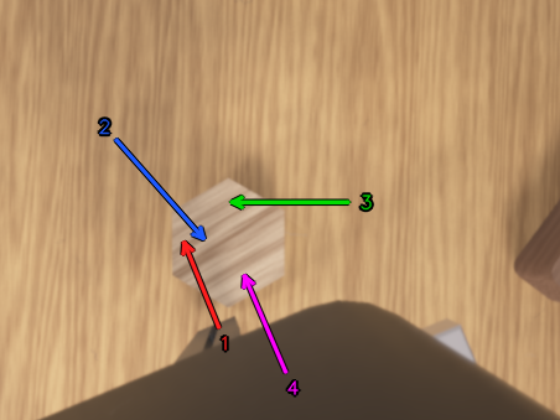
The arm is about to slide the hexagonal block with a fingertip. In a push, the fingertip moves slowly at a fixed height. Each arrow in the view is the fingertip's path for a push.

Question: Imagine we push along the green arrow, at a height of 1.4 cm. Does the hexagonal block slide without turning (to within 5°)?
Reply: No
